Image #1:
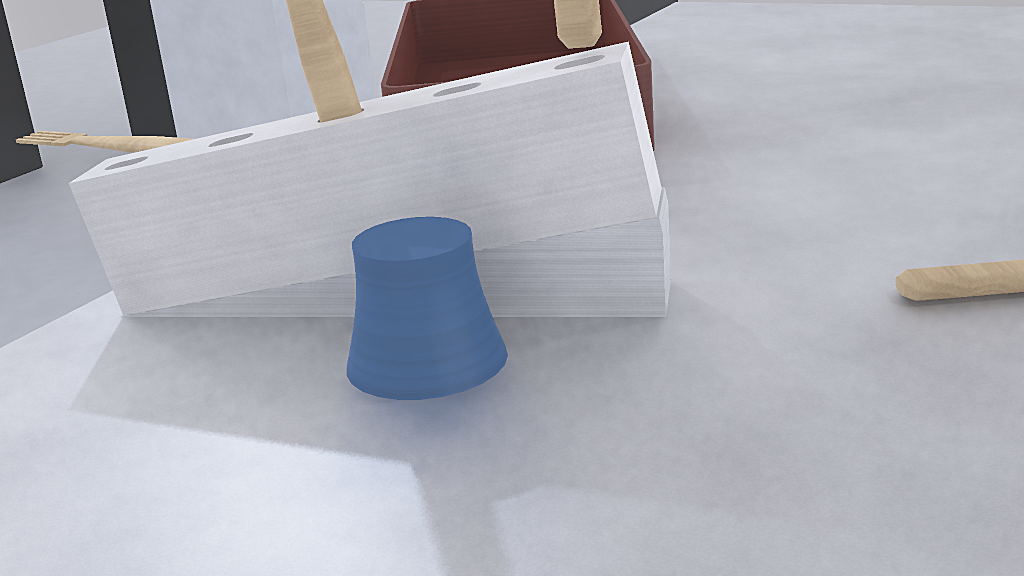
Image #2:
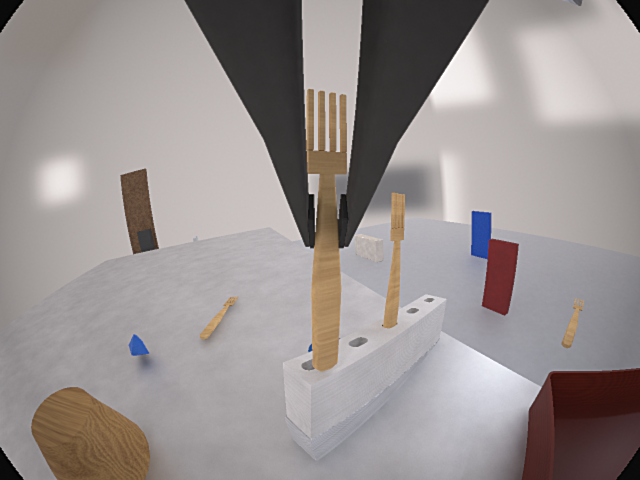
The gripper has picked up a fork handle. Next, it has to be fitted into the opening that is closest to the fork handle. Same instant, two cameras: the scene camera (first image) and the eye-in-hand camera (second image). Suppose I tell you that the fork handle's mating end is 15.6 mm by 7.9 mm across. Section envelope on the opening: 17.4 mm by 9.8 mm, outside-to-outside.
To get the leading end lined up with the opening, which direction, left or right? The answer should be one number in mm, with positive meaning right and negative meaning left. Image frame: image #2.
-7.2

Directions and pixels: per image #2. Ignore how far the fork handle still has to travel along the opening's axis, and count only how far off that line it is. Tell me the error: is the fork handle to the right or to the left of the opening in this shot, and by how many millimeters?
To the right, 7.2 millimeters

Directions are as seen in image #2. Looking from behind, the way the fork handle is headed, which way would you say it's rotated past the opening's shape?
Clockwise.

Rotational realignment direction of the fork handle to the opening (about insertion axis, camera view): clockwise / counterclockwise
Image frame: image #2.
counterclockwise

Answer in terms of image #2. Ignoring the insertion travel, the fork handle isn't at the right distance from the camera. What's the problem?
It's too close to the camera.

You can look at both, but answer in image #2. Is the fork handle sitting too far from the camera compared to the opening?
No

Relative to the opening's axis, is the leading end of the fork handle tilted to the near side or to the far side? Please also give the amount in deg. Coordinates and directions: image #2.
far side, 9 degrees

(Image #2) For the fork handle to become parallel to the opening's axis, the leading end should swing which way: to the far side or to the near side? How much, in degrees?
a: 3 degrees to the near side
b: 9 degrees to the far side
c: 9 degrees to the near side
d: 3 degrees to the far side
c

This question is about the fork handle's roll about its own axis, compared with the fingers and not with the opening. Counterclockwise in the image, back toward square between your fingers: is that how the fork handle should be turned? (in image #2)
No

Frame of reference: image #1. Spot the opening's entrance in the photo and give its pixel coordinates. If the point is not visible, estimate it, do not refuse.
(579, 62)

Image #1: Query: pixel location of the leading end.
(581, 46)

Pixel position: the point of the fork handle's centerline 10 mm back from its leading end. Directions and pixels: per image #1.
(577, 16)

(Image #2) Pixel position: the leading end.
(325, 367)

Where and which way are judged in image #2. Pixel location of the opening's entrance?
(313, 363)

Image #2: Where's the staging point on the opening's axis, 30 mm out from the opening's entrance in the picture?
(314, 322)

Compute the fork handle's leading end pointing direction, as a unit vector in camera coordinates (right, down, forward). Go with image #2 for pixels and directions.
[0.00, 0.97, 0.26]

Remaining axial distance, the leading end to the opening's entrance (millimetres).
2.8 mm

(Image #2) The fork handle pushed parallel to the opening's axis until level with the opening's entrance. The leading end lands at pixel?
(325, 371)

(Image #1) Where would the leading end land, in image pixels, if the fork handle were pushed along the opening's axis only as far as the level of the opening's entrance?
(583, 54)

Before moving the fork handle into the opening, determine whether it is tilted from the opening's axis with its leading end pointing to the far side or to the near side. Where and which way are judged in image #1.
near side

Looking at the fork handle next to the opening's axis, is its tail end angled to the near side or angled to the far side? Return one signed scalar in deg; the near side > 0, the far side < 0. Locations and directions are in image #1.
-5

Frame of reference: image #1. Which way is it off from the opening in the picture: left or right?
Right

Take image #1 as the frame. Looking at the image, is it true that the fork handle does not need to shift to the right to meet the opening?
Yes
